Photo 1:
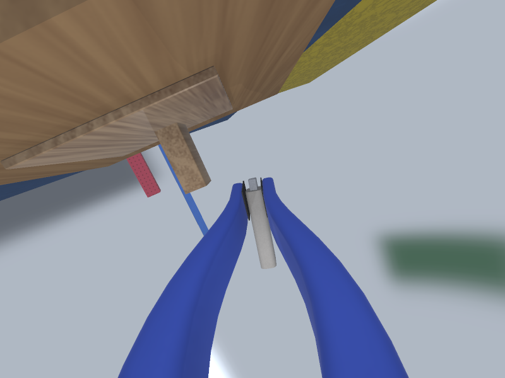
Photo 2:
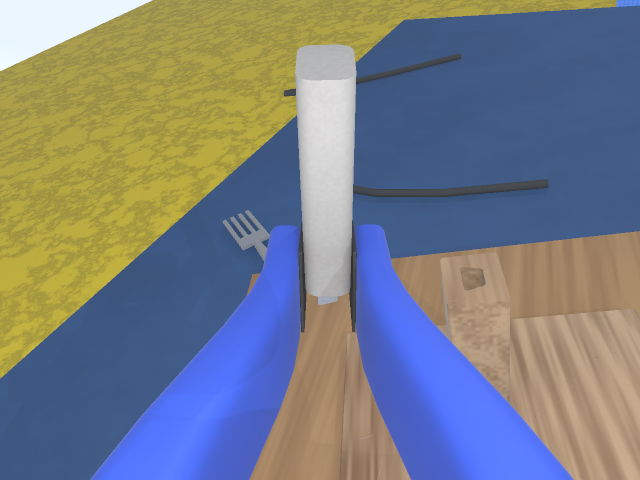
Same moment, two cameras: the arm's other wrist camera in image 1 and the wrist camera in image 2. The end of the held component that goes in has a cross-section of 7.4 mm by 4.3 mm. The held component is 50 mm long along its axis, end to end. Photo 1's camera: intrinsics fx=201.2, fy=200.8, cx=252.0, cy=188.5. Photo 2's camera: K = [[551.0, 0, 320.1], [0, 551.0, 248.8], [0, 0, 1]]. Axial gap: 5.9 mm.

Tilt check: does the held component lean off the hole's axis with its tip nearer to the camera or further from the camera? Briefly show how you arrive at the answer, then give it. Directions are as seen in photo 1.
Tip at [252, 178]
50 mm back along its center line: [268, 261]
If it were straight, that would be at [283, 254]
The difference has a component of 1.3 px nearer to the camera
At about 0.97 px/mm, that's 1.3 / 0.97 = 1.3 mm
Its rear end leans asin(1.3 / 50) = 1° that way, so its tip points further from the camera
So: further
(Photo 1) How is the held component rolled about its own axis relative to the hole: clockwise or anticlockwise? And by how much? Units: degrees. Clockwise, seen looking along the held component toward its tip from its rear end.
anticlockwise, 4°
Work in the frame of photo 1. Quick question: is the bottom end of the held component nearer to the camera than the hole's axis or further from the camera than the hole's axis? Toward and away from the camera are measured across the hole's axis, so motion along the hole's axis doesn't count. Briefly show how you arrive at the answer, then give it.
Photo 1: tip at [252, 178], hole at [199, 187]
Photo 2: tip at [327, 292], hole at [473, 277]
Let g be the gap along the axis, d the offset away from photo 1's camera, and s the offset to the right in photo 1
s ≈ 29.0 mm
In photo 1 it looks 7.5 mm out along the axis: 0.99 g - 0.11 d + 0.01 s = 7.5
In photo 2 it looks -2.1 mm out along the axis: 0.75 g + 0.66 d + 0.05 s = -2.1
Solving: g = 5.9 mm, d = -12.1 mm
So: nearer
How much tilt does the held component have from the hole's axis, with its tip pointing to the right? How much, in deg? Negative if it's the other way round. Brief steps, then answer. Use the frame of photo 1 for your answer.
Tip at [252, 178]
50 mm back along its center line: [268, 261]
If it were straight, that would be at [283, 254]
The difference has a component of 16.7 px to the left
At about 1.68 px/mm, that's 16.7 / 1.68 = 9.9 mm
Its rear end leans asin(9.9 / 50) = 11° that way, so its tip points to the right
So: 11
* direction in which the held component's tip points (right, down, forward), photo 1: [-0.19, -0.97, -0.17]
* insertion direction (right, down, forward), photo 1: [-0.37, -0.90, -0.22]
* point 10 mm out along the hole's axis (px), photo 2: [471, 241]
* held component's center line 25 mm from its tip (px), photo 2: [326, 197]
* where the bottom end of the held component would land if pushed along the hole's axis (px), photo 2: [333, 312]
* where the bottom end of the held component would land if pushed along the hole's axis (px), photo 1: [247, 168]
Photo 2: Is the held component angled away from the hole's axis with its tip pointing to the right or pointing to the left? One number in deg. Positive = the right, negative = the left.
-11
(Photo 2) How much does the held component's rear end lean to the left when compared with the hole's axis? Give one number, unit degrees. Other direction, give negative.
-11
